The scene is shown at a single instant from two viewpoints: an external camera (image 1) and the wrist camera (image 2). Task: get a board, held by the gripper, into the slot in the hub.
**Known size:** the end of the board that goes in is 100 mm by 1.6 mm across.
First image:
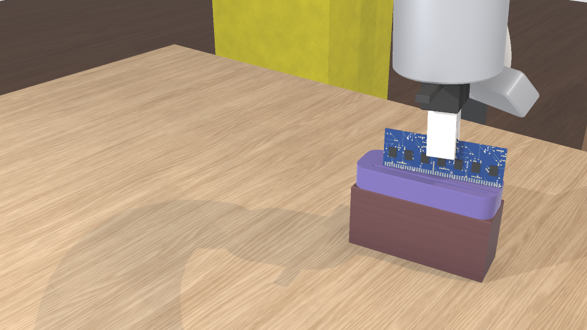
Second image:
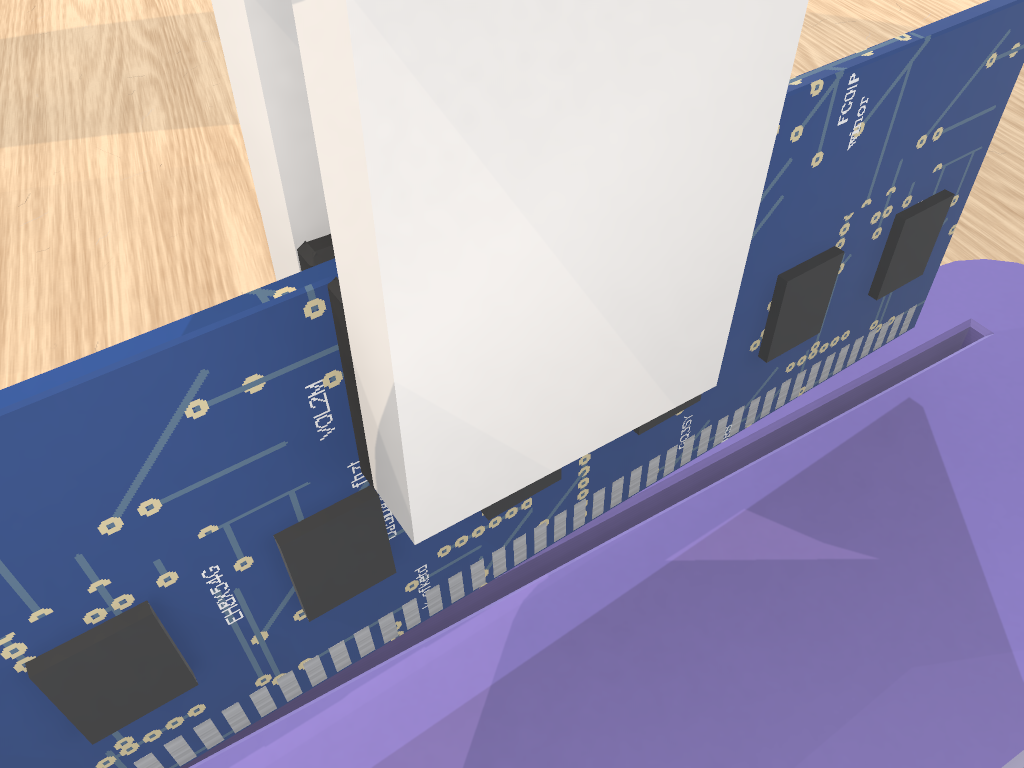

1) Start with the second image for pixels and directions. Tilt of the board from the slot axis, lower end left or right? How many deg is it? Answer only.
Left, 1°
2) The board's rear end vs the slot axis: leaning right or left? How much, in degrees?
Right, 1°
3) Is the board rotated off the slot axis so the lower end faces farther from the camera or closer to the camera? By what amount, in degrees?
0°
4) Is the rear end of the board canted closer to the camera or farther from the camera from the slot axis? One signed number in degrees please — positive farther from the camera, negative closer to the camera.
0
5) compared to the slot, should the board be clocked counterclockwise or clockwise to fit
clockwise
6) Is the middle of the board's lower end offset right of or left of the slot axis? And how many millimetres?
Left, 8 mm
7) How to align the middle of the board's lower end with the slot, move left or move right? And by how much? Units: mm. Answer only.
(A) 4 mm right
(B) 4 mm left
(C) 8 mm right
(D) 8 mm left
C
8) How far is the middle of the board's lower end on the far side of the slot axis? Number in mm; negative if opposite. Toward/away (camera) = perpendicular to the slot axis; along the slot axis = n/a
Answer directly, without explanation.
-6
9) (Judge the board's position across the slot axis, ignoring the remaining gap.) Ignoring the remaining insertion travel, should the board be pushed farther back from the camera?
Yes.
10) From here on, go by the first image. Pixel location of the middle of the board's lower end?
(440, 176)
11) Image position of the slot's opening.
(428, 178)
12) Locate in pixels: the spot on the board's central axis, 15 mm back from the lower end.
(441, 159)
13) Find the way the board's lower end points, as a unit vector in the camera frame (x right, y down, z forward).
[0.01, 0.90, 0.44]
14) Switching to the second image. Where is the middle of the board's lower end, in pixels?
(515, 558)
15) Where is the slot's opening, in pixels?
(605, 527)
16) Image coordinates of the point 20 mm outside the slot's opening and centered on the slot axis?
(615, 371)
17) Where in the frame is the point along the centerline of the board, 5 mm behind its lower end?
(513, 522)
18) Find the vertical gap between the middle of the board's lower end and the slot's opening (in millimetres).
4 mm
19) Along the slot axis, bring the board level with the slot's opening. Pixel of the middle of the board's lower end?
(516, 584)
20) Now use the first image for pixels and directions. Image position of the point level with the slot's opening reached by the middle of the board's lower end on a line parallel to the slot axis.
(439, 180)
